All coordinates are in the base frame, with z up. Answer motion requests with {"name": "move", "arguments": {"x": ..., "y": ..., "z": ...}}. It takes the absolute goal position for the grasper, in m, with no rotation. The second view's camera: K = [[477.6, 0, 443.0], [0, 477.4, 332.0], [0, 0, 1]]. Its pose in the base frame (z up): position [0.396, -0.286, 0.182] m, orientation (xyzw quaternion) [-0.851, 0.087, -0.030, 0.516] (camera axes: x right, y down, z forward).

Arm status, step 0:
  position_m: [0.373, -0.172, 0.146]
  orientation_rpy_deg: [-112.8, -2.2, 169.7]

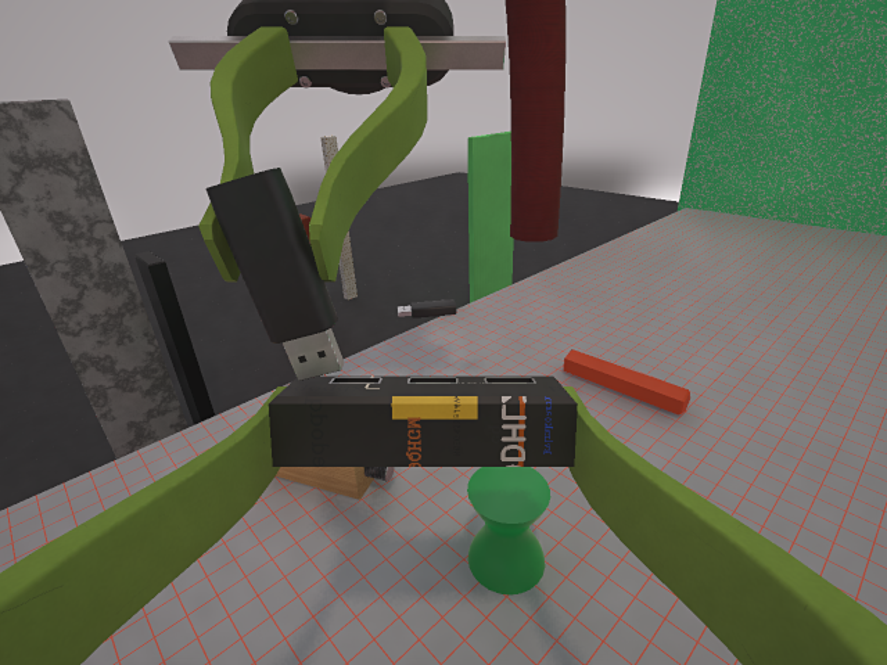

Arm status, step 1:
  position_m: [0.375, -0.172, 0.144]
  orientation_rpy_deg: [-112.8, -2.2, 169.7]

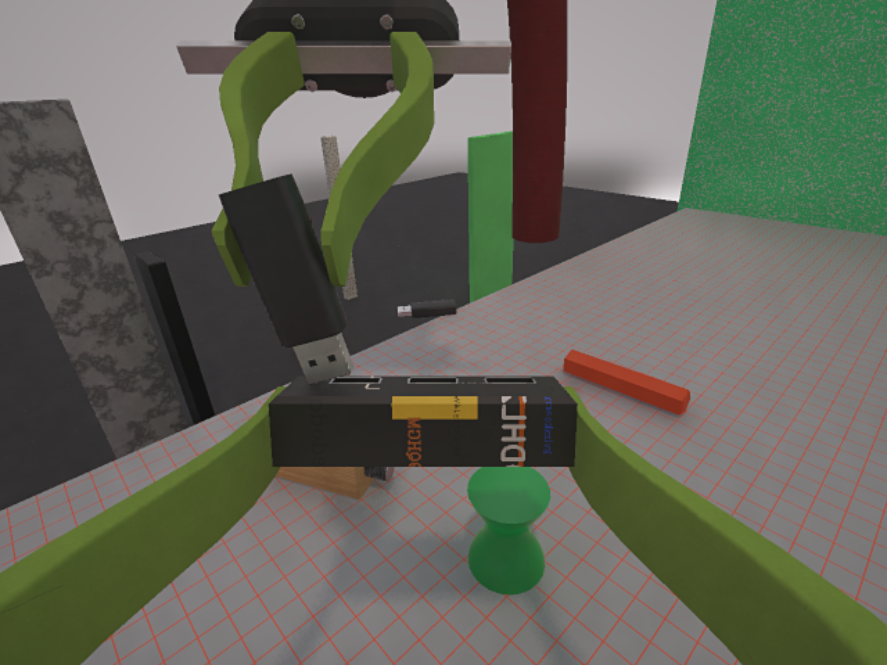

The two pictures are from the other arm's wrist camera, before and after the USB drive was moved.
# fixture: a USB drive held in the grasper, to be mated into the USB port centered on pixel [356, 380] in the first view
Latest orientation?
[-112.8, -2.2, 169.7]
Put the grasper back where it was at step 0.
{"name": "move", "arguments": {"x": 0.373, "y": -0.172, "z": 0.146}}
